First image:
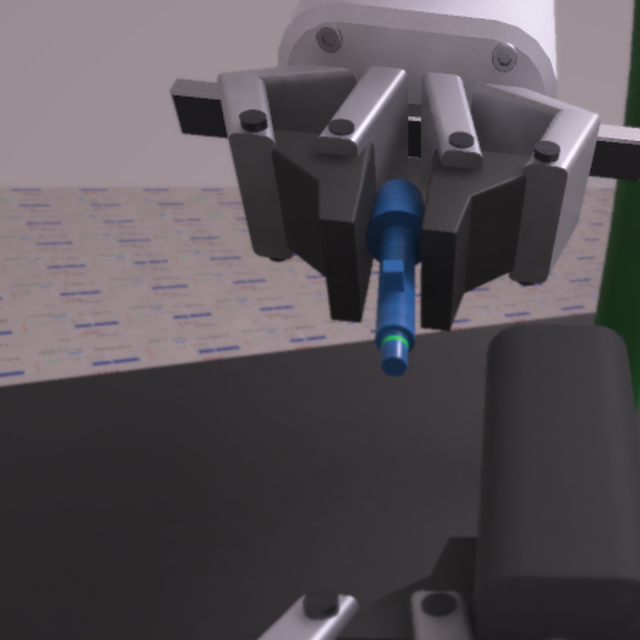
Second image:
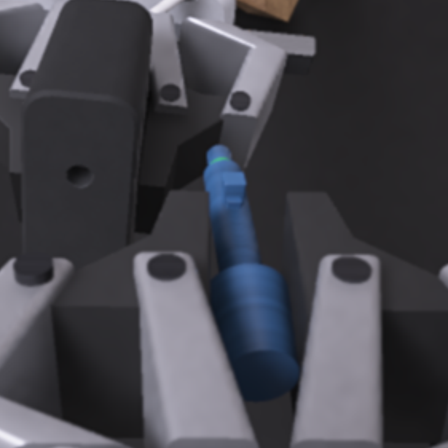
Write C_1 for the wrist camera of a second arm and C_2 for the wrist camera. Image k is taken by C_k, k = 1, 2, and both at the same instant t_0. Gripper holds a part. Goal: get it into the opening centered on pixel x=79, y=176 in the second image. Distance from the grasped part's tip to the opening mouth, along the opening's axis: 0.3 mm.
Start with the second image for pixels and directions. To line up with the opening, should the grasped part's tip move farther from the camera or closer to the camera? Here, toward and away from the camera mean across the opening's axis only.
Farther
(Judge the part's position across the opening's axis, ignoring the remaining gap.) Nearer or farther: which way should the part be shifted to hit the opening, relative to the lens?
Farther
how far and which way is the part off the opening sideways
23.3 mm right
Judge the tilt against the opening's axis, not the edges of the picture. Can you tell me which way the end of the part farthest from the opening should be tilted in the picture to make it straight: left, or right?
Left
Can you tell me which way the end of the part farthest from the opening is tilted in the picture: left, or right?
Right
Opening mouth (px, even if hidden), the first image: (549, 407)
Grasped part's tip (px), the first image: (394, 366)
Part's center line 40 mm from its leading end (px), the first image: (399, 222)
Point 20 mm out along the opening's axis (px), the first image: (546, 326)
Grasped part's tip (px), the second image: (218, 154)
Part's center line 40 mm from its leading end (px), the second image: (252, 330)
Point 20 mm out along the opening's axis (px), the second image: (61, 251)
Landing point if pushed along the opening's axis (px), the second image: (218, 153)
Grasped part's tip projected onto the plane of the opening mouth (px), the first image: (393, 368)
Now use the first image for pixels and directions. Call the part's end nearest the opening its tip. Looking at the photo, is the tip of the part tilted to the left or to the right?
To the right.
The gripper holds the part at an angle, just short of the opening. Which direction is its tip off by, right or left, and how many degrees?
Right, 5 degrees
